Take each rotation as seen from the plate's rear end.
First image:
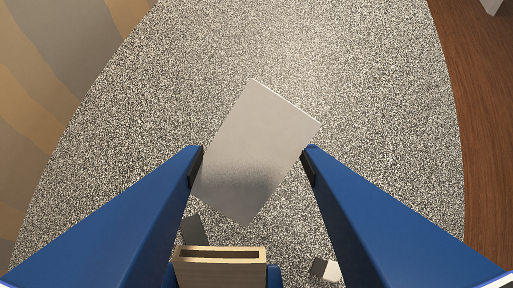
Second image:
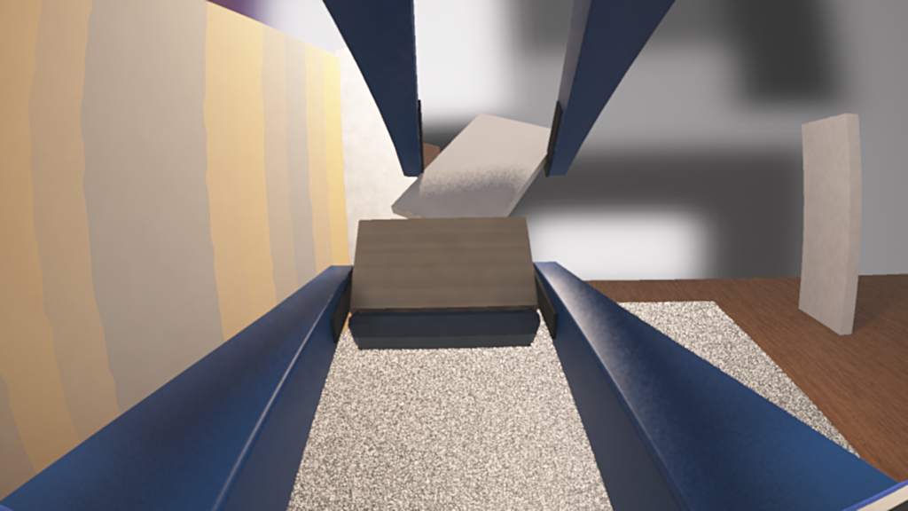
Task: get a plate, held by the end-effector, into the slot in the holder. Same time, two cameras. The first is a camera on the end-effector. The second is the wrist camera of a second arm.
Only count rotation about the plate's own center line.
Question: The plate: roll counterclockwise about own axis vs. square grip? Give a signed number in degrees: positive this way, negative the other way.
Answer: -9
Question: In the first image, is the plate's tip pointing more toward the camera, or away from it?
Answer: Away
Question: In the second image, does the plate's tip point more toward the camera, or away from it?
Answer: Toward
